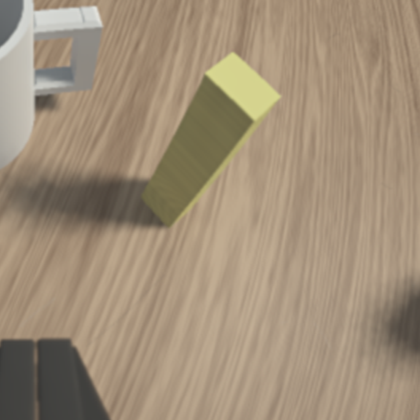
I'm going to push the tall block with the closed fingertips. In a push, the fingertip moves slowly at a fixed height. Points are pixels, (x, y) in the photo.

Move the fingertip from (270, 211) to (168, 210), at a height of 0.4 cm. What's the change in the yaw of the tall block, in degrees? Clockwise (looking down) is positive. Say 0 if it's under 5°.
36
